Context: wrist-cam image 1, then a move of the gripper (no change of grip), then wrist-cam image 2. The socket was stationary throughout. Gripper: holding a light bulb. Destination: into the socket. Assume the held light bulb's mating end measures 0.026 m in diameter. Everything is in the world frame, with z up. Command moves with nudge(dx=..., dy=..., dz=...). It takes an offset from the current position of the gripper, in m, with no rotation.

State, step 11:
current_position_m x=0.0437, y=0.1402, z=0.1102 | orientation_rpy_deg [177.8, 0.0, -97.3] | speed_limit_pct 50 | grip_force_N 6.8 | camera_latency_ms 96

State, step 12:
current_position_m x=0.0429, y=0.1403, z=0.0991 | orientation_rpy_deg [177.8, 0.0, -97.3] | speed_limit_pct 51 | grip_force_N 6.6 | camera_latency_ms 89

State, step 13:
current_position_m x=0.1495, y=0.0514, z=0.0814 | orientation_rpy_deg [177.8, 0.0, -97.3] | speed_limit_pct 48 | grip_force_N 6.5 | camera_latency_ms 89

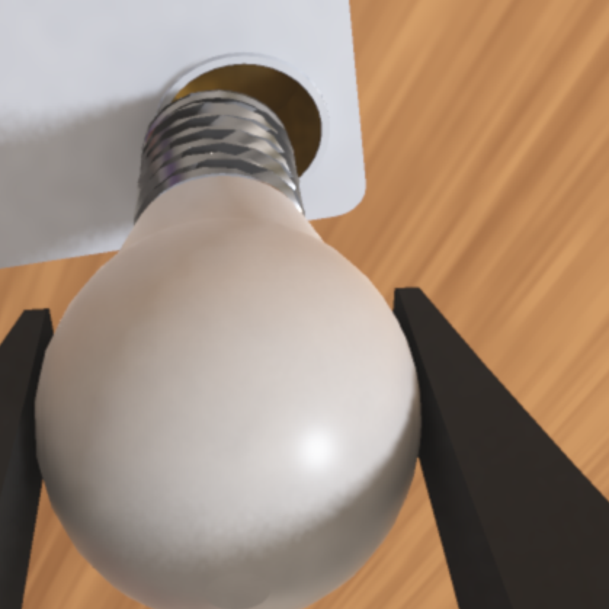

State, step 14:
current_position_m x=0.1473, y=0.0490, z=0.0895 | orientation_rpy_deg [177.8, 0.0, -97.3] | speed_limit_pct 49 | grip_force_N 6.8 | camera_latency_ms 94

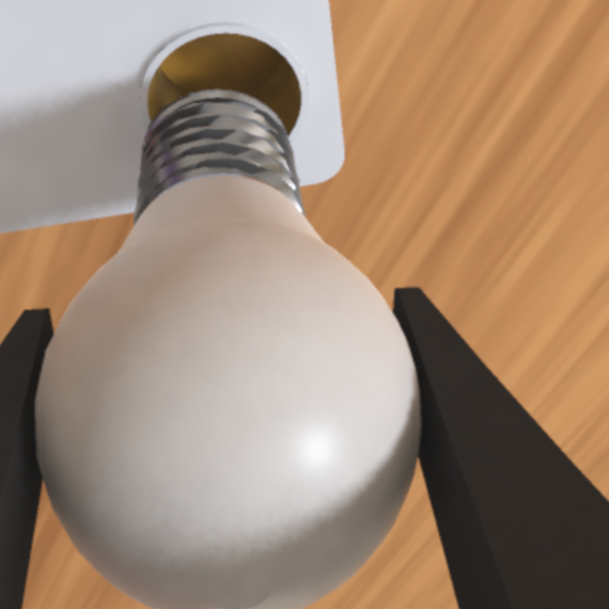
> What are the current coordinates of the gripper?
x=0.1473, y=0.0490, z=0.0895

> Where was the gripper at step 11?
x=0.0437, y=0.1402, z=0.1102

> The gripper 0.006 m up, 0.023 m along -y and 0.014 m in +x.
nudge(dx=0.0140, dy=-0.0230, dz=0.0060)

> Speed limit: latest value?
49%
